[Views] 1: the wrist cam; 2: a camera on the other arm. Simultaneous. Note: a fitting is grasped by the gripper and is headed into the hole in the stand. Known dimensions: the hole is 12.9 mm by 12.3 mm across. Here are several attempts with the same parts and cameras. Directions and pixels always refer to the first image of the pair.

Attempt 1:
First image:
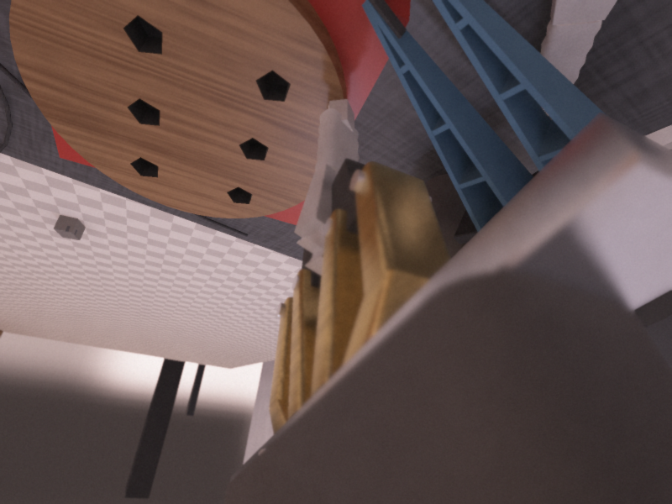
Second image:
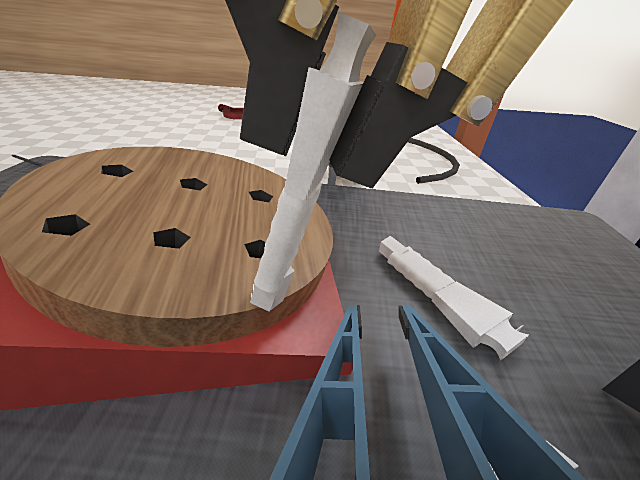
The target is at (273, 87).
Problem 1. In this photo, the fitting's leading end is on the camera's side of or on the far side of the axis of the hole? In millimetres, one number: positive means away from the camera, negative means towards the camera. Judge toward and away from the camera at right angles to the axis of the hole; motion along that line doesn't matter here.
3.9
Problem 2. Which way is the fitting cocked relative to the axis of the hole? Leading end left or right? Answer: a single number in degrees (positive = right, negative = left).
0
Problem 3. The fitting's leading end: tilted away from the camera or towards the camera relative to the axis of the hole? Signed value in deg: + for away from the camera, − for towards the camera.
3
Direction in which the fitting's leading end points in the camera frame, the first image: [0.02, -0.79, 0.61]

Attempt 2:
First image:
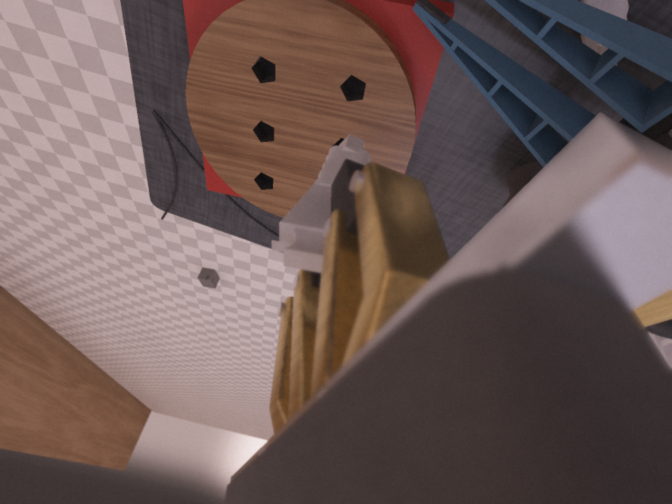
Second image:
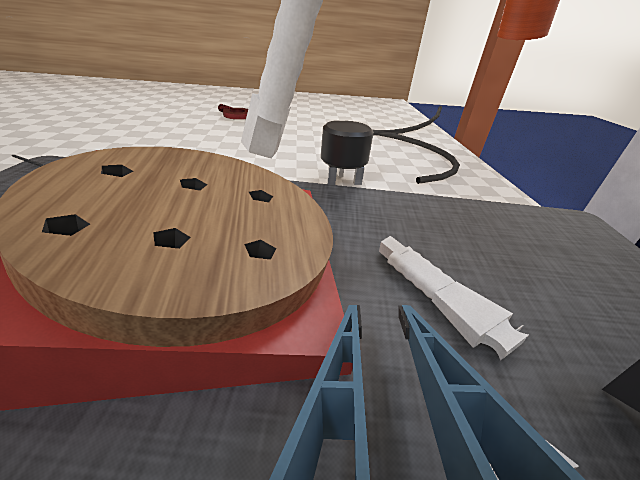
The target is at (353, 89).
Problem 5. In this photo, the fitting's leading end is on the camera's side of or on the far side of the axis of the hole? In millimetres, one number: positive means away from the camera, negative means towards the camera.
6.2
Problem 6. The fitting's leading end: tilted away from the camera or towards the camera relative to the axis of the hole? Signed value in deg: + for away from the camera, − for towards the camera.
5
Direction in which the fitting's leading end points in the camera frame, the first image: [0.16, -0.61, 0.78]
